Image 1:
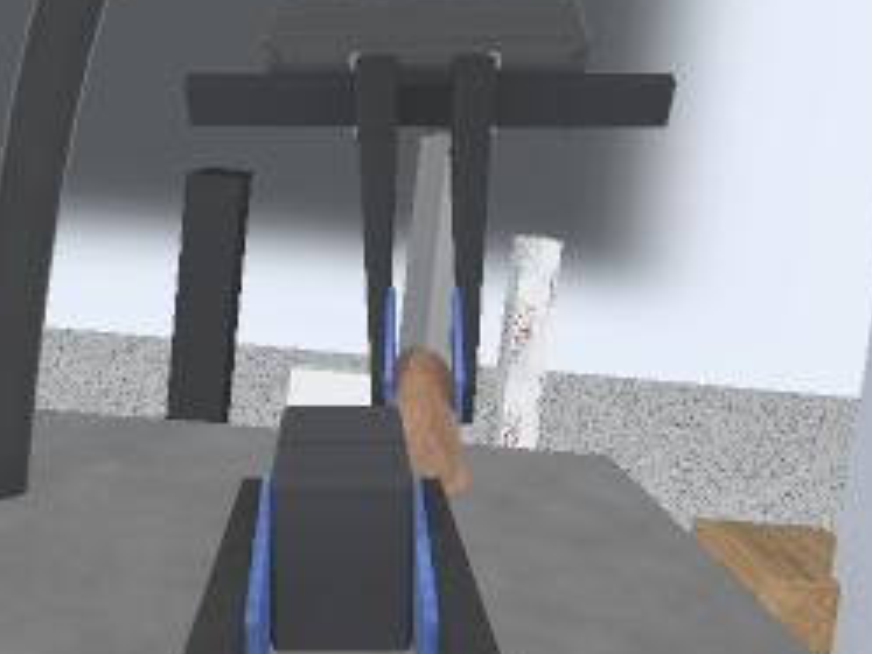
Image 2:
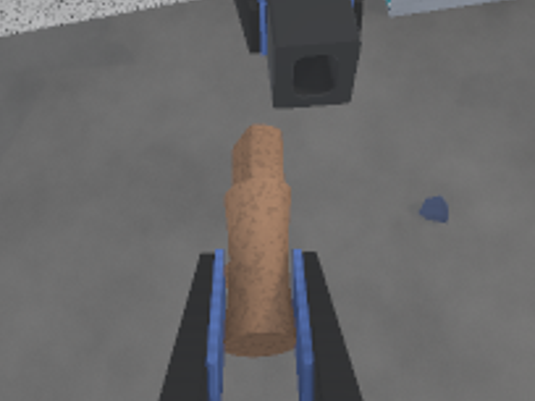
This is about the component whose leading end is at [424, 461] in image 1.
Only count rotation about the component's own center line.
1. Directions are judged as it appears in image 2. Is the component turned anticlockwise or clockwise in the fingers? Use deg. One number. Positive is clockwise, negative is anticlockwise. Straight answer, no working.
23
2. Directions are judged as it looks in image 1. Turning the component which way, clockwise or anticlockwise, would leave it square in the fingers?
clockwise
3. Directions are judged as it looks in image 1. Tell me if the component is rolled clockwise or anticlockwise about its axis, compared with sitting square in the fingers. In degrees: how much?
23° anticlockwise
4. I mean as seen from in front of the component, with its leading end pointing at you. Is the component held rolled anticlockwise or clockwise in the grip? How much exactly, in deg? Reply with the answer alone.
23° anticlockwise
